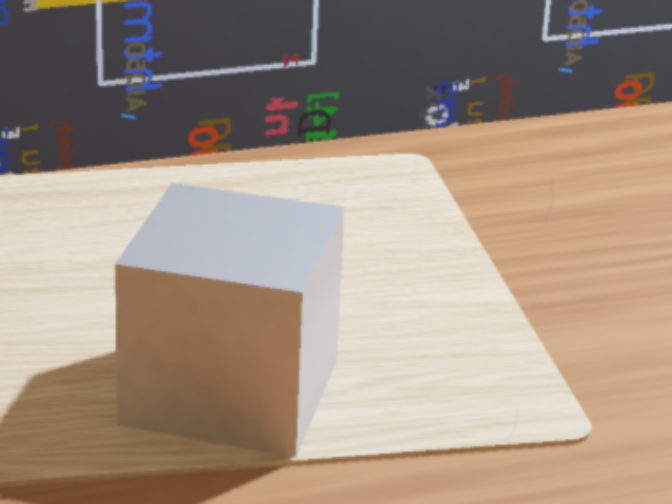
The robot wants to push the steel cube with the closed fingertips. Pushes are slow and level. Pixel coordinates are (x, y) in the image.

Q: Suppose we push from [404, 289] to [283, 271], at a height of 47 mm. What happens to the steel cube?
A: It slides along with almost no turn.
